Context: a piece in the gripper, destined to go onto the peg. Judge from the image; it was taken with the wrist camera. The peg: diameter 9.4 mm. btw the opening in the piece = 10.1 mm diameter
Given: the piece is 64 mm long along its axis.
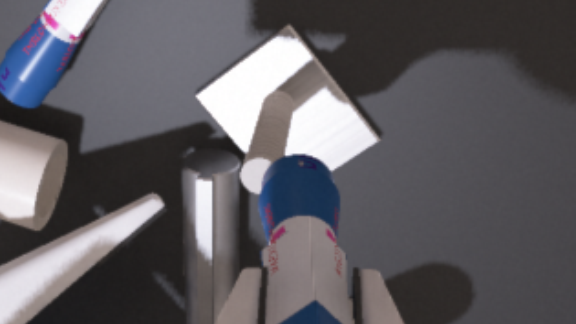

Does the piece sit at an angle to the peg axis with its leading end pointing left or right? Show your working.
Leading end at (298, 185)
30 mm back along its center line: (303, 259)
If it were straight, that would be at (287, 258)
The difference has a component of 16.5 px right
At about 5.09 px/mm, that's 16.5 / 5.09 = 3.2 mm
Its tail end leans asin(3.2 / 30) = 6° that way, so its leading end points left
=> Left
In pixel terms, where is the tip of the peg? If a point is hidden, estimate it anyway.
(260, 176)
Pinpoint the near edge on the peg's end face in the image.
(263, 158)
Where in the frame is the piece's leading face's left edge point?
(261, 180)
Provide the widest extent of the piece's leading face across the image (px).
73 px
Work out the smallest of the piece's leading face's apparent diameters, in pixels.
64 px
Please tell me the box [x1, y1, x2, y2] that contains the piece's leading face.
[261, 153, 334, 217]
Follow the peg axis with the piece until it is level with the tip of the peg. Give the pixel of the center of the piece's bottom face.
(298, 182)
